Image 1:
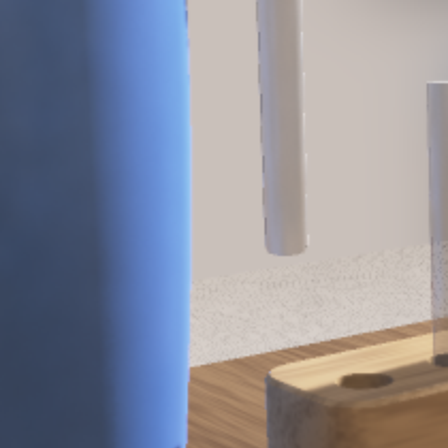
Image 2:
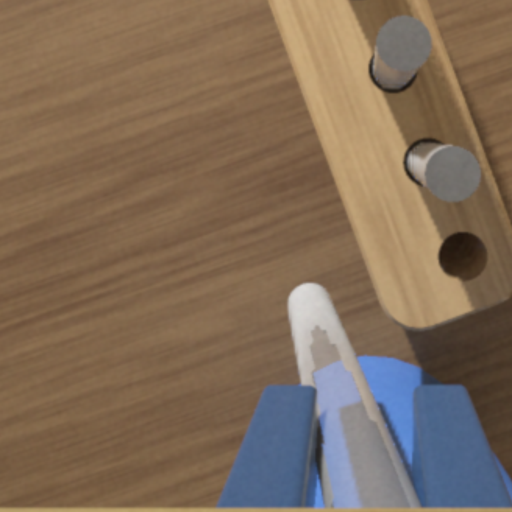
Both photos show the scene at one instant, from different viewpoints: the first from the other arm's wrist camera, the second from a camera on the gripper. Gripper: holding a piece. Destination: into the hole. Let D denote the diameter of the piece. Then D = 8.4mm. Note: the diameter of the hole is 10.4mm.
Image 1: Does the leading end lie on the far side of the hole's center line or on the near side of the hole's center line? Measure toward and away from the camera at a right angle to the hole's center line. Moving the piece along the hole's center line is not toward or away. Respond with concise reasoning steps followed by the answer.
Leading end at (286, 249), hole at (364, 380)
Gap along the axis ≈ 18.7 mm
Pushed straight in, it lands at (290, 343)
Its miss has a component of 39.5 px to the far side
Scale that way ≈ 1.39 px/mm
Offset = 39.5 / 1.39 = 28.4 mm
Answer: Far side
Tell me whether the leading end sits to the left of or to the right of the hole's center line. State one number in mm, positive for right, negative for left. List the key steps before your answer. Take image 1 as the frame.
Leading end at (286, 249), hole at (364, 380)
Gap along the axis ≈ 18.7 mm
Pushed straight in, it lands at (290, 343)
Its miss has a component of 72.7 px left
Scale that way ≈ 5.38 px/mm
Offset = 72.7 / 5.38 = 13.5 mm
Answer: -13.5
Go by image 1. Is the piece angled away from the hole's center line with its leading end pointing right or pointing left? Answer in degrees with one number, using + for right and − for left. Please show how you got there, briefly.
Leading end at (286, 249)
30 mm back along its center line: (282, 98)
If it were straight, that would be at (280, 95)
The difference has a component of 1.5 px right
At about 5.25 px/mm, that's 1.5 / 5.25 = 0.3 mm
Its tail end leans asin(0.3 / 30) = 1° that way, so its leading end points left
Answer: -1
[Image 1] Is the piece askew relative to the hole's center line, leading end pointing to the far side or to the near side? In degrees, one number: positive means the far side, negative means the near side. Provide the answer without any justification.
+8
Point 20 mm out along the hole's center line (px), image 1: (360, 268)
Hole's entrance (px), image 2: (462, 256)
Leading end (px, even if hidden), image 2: (309, 304)
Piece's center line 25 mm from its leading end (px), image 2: (319, 339)
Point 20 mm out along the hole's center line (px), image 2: (475, 271)
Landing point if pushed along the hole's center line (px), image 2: (315, 286)
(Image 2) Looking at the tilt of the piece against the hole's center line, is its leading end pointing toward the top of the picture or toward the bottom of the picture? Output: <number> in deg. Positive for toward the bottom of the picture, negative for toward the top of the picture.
-1
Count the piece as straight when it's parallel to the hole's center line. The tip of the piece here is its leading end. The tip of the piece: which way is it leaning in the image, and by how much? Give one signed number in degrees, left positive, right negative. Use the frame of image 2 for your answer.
8°
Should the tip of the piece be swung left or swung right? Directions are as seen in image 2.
It should be swung right.
